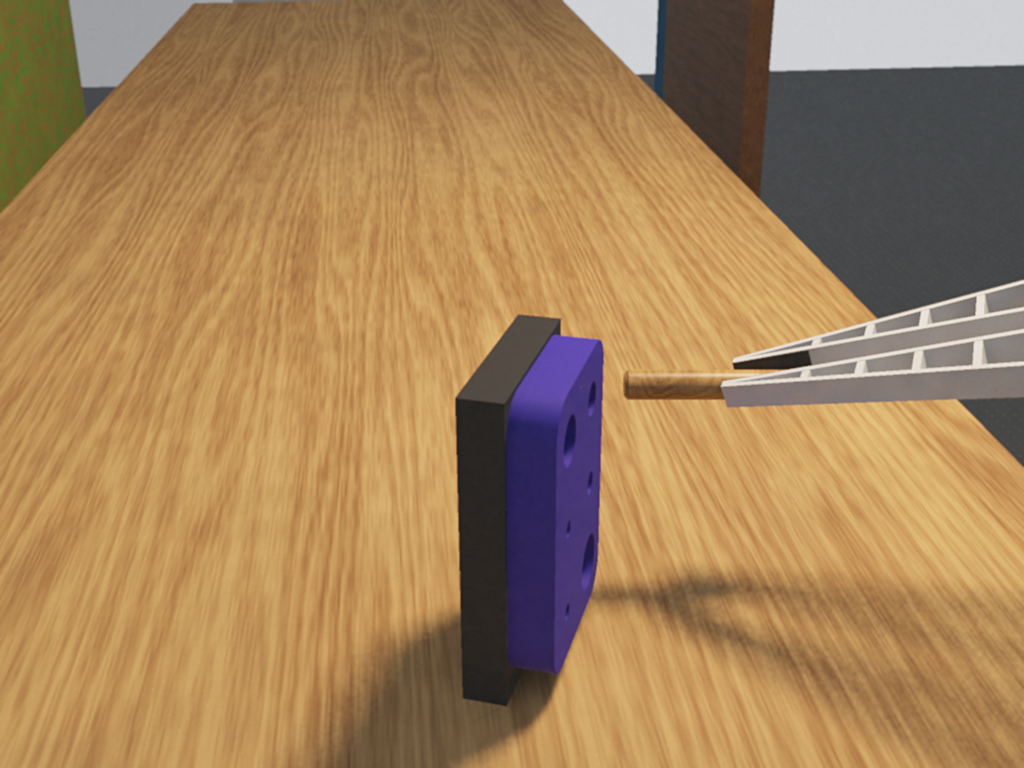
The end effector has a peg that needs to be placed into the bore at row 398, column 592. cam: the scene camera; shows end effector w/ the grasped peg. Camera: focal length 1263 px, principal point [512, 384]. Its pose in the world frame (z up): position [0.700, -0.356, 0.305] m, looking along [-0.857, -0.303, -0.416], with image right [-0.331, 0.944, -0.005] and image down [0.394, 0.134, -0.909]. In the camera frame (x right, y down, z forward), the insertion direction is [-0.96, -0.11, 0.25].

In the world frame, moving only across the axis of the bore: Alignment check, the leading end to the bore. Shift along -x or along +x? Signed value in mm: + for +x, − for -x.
41
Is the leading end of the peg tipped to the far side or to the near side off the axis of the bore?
near side
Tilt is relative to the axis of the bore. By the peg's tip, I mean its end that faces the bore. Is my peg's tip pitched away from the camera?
No.
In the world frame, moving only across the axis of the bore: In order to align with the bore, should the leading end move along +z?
yes
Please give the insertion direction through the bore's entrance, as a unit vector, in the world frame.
[0.06, -1.00, 0.00]
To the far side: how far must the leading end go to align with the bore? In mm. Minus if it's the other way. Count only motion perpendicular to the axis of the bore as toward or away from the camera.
-43
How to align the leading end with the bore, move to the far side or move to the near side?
near side
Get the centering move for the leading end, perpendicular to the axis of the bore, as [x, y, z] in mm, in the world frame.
[41.0, 2.6, 13.0]
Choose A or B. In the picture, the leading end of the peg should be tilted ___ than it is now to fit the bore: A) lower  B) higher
B
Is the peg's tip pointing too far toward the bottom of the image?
Yes
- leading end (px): [624, 384]
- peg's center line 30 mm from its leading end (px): [710, 384]
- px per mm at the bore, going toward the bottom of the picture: 3.2
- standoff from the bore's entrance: 3 mm
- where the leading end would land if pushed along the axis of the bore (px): [616, 383]
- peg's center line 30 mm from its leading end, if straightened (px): [710, 394]
